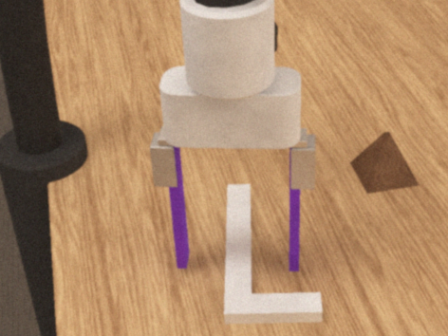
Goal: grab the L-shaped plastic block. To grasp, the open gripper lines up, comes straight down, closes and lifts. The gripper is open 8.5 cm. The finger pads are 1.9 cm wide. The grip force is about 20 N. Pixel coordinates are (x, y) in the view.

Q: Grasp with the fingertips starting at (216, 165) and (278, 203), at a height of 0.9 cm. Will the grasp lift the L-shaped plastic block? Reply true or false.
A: false
